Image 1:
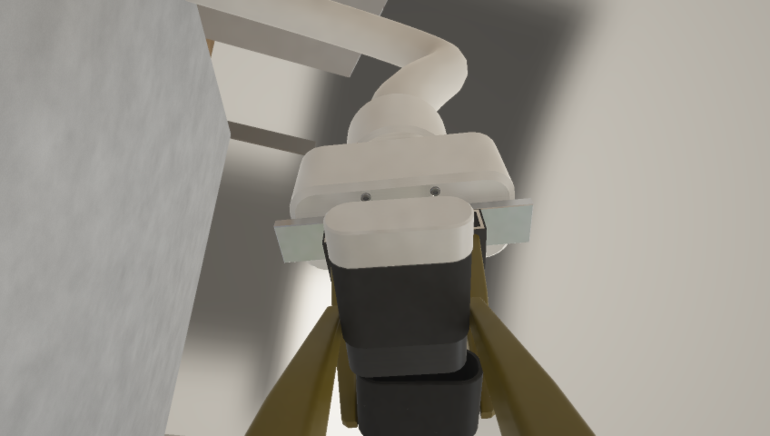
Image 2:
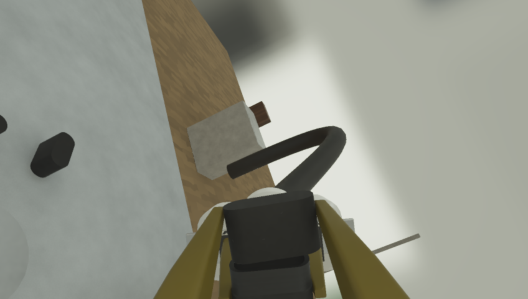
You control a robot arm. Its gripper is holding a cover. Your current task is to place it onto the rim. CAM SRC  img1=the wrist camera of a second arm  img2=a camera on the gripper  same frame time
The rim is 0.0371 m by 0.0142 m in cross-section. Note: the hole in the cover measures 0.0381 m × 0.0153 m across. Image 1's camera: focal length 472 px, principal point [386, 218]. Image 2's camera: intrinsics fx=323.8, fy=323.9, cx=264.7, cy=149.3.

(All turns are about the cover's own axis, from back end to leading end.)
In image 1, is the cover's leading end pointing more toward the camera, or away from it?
Toward
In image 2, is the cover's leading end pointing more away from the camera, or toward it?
Away
